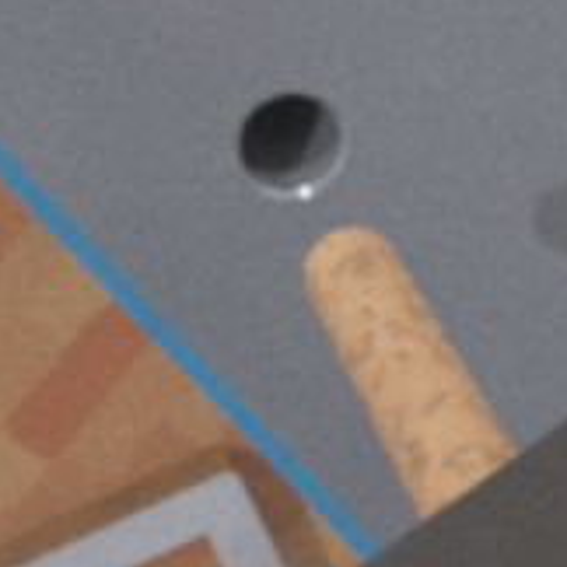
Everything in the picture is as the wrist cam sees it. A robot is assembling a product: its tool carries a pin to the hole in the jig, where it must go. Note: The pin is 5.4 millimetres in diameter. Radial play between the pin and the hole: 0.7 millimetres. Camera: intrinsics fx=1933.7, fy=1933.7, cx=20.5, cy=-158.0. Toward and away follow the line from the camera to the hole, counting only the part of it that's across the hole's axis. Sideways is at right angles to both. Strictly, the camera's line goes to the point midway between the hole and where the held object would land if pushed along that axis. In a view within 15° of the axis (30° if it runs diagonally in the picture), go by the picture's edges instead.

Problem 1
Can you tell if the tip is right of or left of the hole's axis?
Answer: Left
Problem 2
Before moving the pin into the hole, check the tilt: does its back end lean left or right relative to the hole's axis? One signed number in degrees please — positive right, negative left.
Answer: 0.0
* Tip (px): [350, 271]
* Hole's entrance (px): [291, 145]
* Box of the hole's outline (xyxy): [240, 97, 342, 193]
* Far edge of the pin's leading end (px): [370, 307]
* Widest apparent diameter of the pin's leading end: 94 px
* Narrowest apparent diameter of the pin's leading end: 83 px
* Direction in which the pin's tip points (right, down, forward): [-0.09, -0.25, 0.97]
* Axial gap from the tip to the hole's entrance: 17.2 mm
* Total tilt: 0.0 deg
